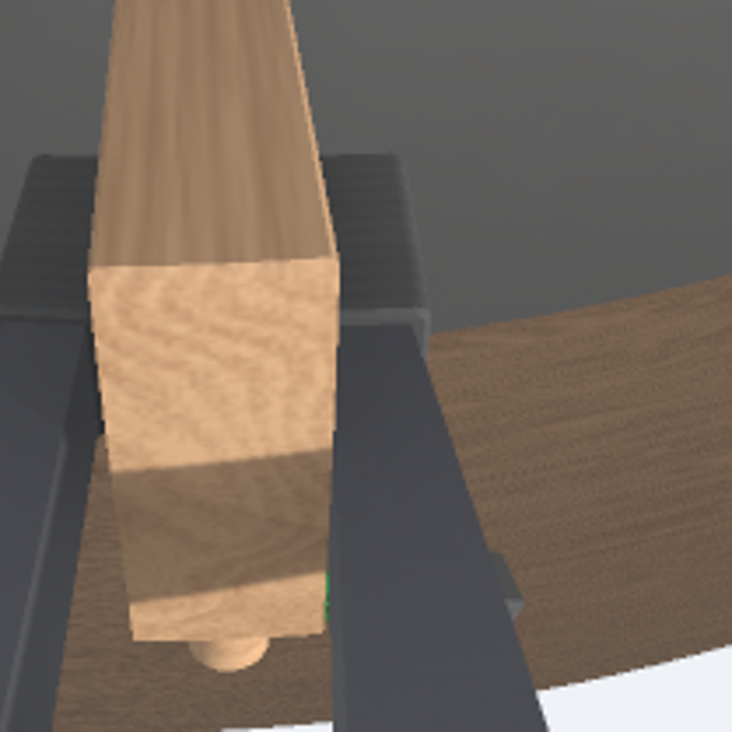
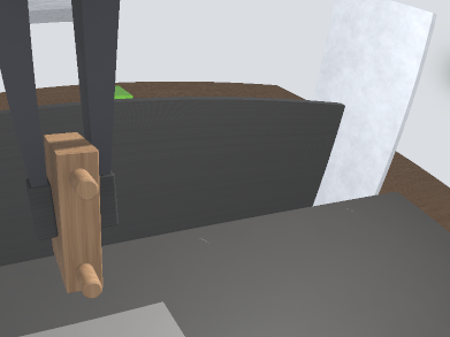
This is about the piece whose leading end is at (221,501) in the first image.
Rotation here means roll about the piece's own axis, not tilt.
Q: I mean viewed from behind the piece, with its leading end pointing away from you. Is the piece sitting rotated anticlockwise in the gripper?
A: Yes
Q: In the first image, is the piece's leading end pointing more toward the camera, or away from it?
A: Away
